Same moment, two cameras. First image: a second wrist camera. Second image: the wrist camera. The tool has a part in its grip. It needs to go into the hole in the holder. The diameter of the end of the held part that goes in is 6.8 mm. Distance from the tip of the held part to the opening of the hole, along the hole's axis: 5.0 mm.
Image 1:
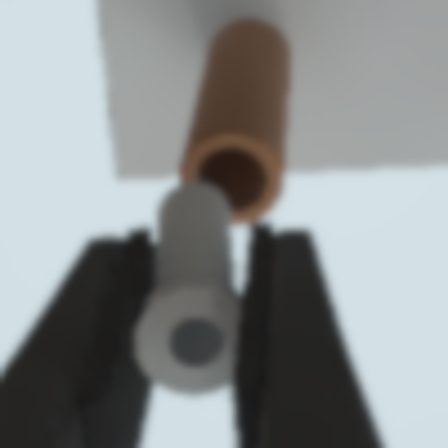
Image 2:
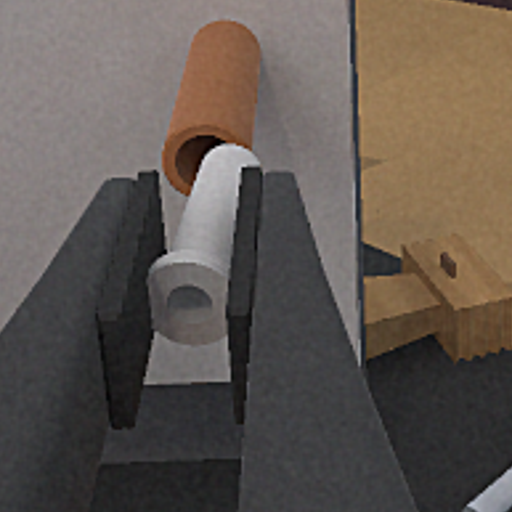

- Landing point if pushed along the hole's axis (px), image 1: (198, 193)
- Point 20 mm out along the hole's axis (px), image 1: (216, 281)
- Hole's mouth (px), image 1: (231, 180)
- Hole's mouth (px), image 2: (205, 162)
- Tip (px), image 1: (193, 215)
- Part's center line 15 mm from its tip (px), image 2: (207, 247)
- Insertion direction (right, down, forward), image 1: [0.00, -0.35, 0.93]
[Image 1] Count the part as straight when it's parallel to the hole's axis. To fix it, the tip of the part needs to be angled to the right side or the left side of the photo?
It needs to be angled to the right side.
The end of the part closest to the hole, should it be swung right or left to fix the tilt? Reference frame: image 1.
It should be swung right.
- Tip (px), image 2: (231, 171)
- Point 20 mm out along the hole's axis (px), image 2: (189, 253)
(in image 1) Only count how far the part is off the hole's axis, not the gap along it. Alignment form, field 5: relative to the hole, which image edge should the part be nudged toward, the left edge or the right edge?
Right edge
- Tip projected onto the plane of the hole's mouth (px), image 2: (234, 152)
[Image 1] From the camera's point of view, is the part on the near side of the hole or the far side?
The far side.
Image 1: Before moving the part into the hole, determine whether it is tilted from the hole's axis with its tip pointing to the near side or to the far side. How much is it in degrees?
3.9 degrees to the far side
